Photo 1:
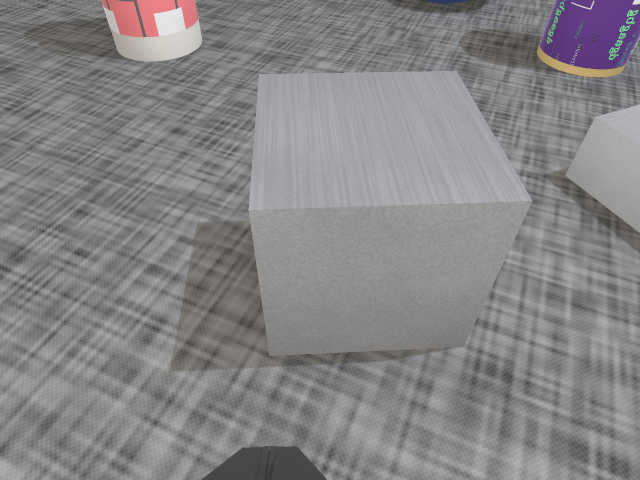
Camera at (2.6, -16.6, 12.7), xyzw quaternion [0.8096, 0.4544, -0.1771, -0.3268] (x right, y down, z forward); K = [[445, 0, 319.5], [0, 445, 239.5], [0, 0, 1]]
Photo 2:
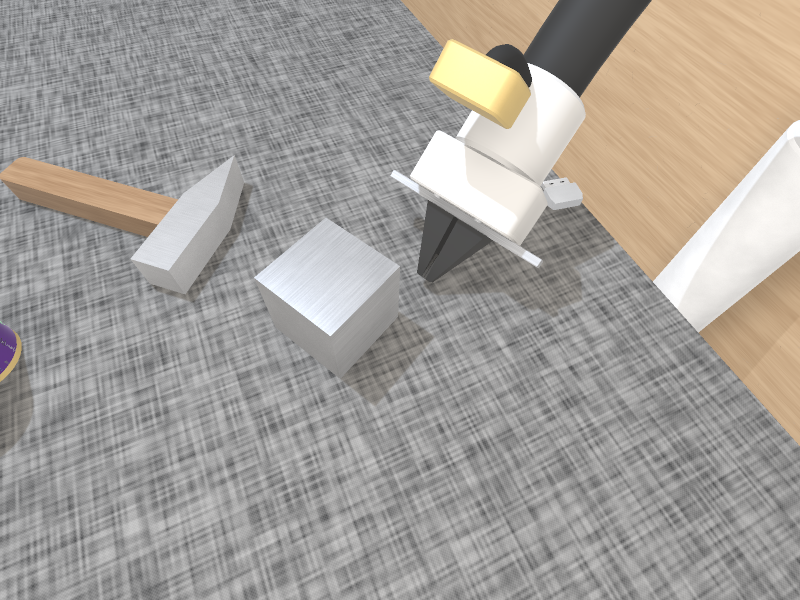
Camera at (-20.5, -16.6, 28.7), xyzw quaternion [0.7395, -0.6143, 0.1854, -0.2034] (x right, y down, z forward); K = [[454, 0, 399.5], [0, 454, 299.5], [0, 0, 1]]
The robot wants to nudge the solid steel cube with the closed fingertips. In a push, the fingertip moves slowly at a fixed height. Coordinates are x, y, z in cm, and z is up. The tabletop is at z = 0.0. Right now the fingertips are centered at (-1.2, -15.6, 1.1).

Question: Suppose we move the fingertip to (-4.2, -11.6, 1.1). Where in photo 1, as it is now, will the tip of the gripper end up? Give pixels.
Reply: (340, 299)

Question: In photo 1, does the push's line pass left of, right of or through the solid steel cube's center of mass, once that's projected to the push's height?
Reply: Through it

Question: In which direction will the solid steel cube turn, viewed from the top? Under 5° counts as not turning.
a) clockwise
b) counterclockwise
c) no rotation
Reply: c

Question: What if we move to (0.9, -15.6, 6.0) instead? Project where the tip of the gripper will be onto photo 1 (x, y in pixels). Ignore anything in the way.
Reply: (313, 466)

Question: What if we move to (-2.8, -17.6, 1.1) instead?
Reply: (167, 440)
